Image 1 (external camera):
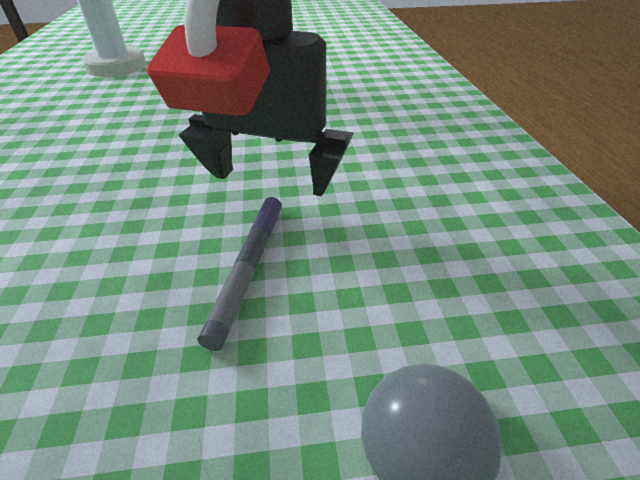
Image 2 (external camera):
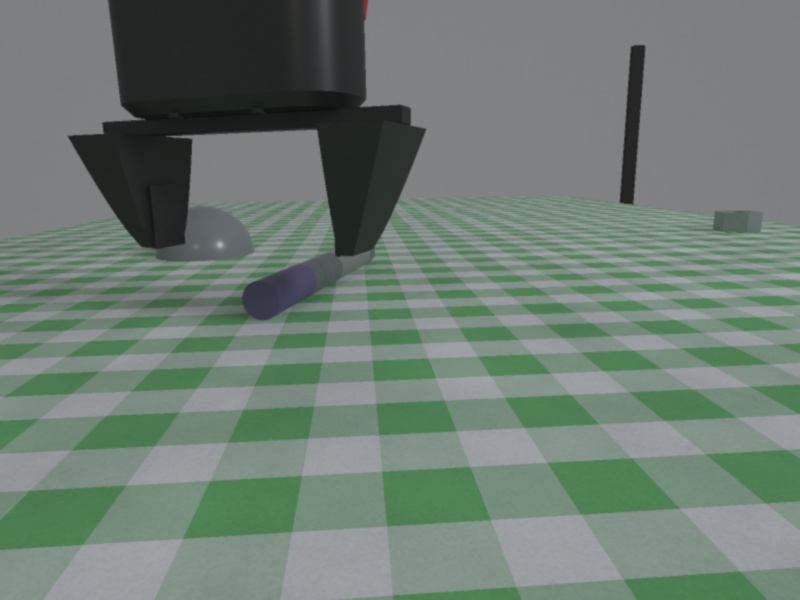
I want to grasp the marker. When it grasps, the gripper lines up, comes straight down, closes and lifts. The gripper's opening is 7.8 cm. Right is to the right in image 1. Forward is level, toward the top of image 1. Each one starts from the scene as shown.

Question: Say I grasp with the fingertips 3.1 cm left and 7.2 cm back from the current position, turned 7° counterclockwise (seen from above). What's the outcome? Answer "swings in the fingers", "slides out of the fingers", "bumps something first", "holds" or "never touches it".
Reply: never touches it

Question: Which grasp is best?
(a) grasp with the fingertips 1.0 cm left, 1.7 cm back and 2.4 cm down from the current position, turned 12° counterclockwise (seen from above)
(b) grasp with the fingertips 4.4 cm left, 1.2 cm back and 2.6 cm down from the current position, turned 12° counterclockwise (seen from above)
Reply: (a)

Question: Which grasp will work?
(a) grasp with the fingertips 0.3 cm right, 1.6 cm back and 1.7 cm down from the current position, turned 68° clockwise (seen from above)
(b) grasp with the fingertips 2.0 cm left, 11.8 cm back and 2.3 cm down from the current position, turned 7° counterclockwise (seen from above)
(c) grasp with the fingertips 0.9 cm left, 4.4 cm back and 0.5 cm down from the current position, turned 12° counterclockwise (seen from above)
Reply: (b)

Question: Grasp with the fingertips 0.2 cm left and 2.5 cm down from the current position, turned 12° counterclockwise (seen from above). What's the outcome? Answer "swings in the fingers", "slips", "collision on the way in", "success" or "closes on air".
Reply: success

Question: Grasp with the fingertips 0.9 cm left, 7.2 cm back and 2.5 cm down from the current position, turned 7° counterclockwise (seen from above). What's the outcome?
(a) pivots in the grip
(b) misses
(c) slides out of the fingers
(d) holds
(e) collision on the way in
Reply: d

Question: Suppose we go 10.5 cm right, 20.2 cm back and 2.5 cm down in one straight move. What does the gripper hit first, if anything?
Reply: The dome

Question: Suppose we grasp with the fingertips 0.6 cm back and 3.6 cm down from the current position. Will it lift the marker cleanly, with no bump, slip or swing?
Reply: No

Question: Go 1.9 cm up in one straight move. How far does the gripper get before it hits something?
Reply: All the way

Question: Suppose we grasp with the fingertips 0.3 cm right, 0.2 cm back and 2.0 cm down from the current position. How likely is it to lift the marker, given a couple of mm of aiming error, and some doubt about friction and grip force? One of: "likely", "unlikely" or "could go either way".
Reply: could go either way

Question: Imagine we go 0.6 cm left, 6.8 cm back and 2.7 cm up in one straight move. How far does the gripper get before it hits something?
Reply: All the way

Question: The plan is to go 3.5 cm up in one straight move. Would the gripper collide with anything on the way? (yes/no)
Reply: no
